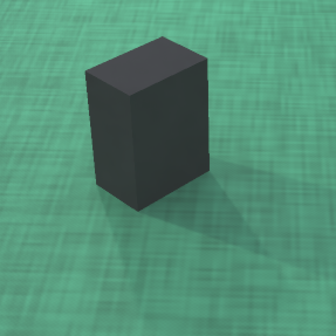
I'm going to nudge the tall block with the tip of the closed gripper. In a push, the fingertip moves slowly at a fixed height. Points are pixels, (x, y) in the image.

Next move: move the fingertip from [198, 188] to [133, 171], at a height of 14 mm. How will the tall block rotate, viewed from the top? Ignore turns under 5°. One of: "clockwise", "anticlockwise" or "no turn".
clockwise
